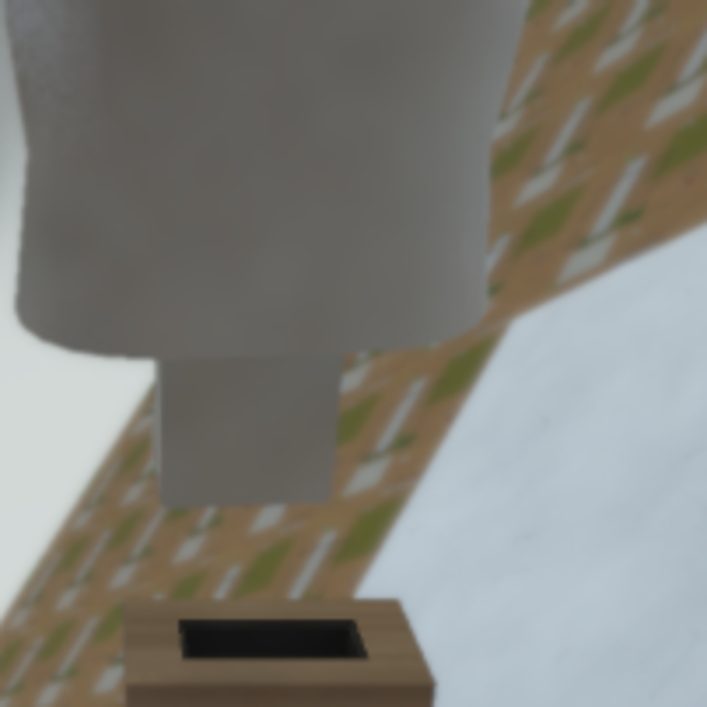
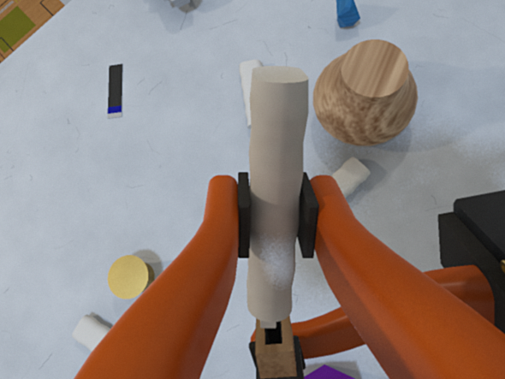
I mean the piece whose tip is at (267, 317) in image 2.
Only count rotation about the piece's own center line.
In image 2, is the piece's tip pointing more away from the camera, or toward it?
Away
